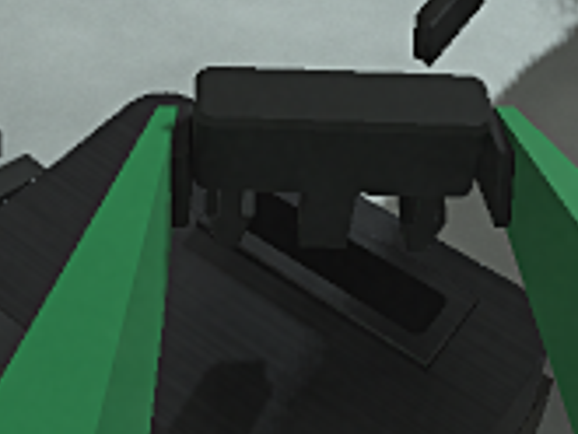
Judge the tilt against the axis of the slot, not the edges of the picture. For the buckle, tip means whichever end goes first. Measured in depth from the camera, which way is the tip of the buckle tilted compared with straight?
Away from the camera
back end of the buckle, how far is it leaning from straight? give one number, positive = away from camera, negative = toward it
-7°
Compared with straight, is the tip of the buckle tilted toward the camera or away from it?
The tip is tilted 7° away from the camera.
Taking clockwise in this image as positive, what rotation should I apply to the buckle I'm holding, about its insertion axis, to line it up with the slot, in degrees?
+38°
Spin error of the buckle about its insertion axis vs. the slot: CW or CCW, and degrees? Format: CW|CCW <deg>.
CCW 38
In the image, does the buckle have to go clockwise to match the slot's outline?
Yes.
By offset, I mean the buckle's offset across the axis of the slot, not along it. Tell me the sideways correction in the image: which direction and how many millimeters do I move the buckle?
Right, 2.2 mm
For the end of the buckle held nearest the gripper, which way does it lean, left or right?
right
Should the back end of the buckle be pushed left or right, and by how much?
Left, 3°
